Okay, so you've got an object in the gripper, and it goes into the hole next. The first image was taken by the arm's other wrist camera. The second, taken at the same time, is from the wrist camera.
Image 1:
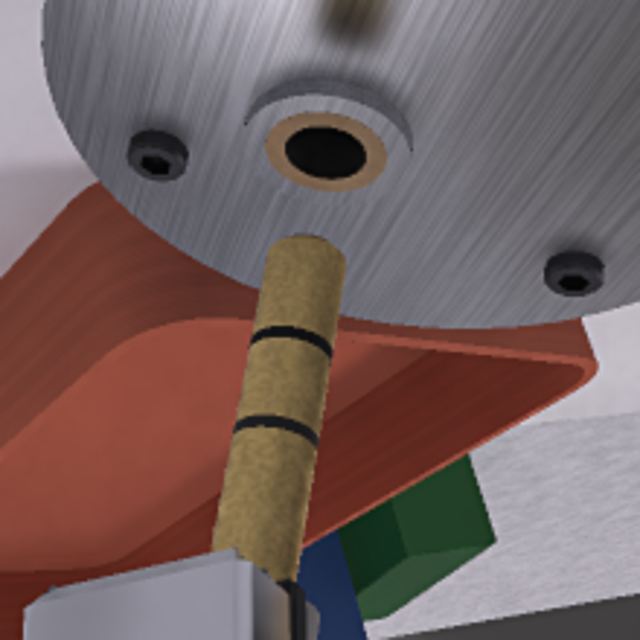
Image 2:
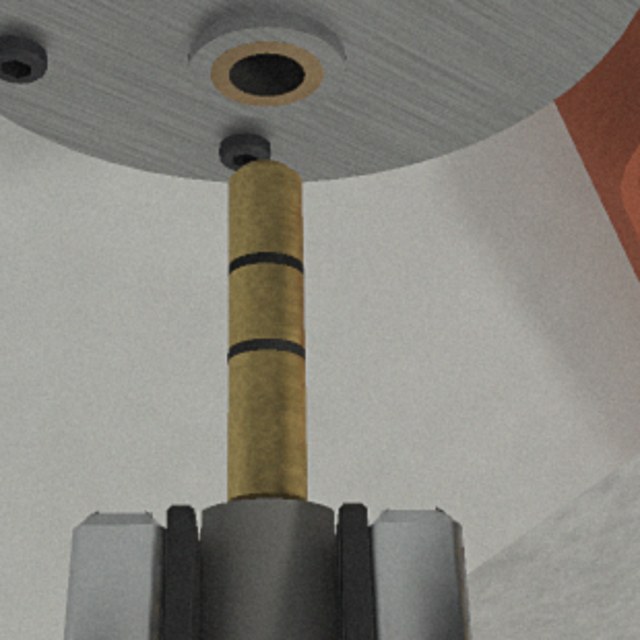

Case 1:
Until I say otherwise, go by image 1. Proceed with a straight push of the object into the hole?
Yes. It's lined up and straight, so slide it straight in.
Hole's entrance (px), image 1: x=325, y=153
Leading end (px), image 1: x=308, y=250
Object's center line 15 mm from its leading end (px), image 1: x=279, y=417
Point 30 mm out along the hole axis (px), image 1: x=267, y=480
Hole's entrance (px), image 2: x=266, y=75
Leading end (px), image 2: x=265, y=172
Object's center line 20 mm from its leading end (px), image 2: x=266, y=392
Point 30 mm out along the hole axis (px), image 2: x=269, y=395
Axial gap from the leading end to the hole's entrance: 1.0 cm
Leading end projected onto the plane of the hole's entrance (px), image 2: x=264, y=74
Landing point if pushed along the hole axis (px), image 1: x=326, y=151
